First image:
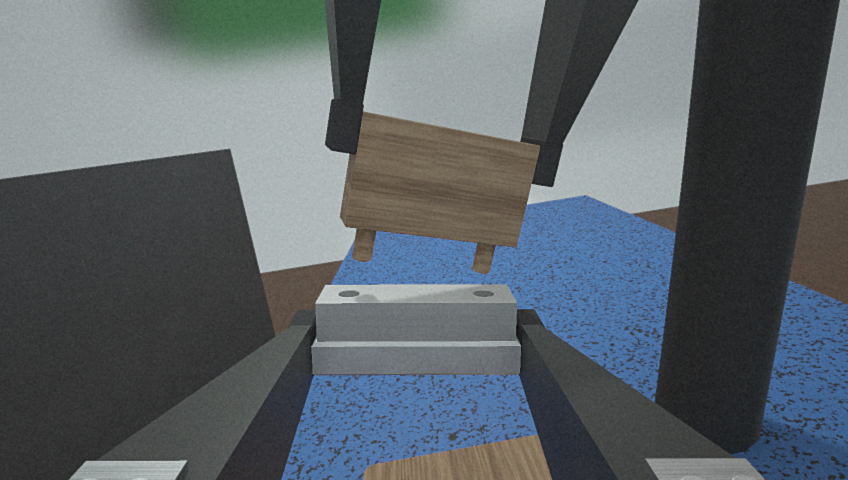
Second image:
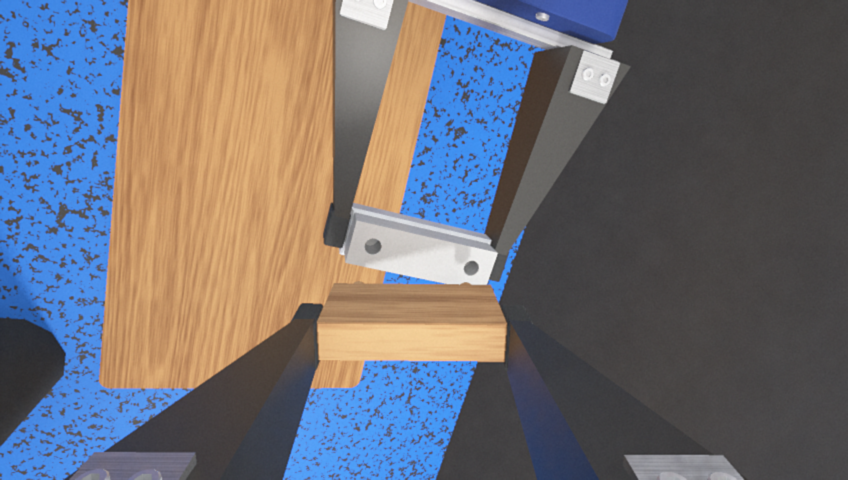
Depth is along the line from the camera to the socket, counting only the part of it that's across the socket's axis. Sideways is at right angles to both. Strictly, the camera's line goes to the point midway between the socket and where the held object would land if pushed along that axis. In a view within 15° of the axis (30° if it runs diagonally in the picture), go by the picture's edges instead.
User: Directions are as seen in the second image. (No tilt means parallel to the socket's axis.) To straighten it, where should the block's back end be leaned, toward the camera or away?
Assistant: It should be leaned away from the camera.

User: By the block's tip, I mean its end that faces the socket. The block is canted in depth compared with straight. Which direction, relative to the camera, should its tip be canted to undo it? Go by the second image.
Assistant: Toward the camera

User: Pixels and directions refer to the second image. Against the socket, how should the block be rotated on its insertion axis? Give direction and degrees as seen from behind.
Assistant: Clockwise 15.6°

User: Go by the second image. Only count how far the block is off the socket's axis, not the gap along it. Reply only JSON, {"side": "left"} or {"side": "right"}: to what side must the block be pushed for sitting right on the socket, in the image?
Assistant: {"side": "right"}

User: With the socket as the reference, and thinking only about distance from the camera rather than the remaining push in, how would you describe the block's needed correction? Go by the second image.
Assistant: Closer to the camera

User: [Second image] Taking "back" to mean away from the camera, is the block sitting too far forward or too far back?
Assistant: too far back

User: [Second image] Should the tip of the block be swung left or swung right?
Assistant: It should be swung left.
